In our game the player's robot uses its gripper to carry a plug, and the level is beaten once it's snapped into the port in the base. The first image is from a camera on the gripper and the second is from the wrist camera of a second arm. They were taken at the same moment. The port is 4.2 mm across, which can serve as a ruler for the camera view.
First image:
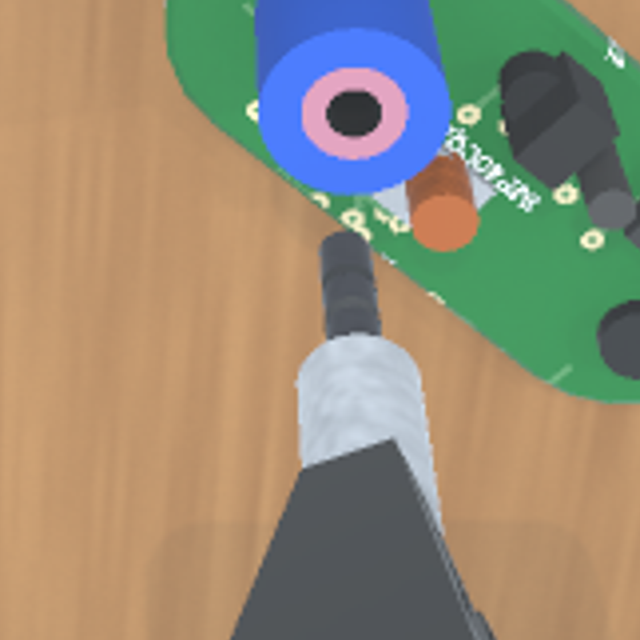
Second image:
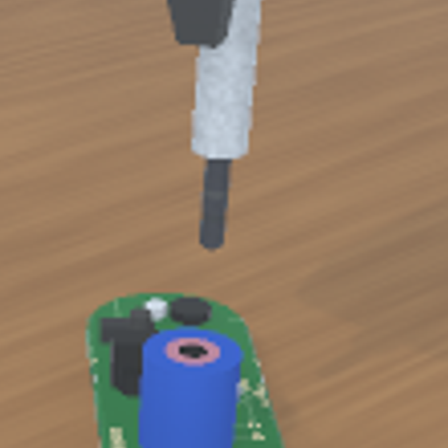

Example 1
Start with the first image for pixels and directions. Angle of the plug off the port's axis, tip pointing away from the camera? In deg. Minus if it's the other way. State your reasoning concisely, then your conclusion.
Tip at [344, 247]
10 mm back along its center line: [354, 342]
If it were straight, that would be at [354, 342]
The difference has a component of 0.0 px further from the camera
At about 13.26 px/mm, that's 0.0 / 13.26 = 0.0 mm
Its tail end leans asin(0.0 / 10) = 0° that way
=> 0
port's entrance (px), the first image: [354, 113]
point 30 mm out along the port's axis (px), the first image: [386, 373]
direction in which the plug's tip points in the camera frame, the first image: [0.05, -0.40, 0.91]
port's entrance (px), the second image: [192, 351]
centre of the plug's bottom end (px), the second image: [211, 246]
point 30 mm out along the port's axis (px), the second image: [208, 153]
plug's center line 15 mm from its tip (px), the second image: [220, 141]
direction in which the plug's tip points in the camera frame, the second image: [-0.03, 0.81, 0.58]
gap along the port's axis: 17.1 mm
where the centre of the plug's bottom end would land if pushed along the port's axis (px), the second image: [201, 355]
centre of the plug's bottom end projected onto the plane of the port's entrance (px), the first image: [330, 113]
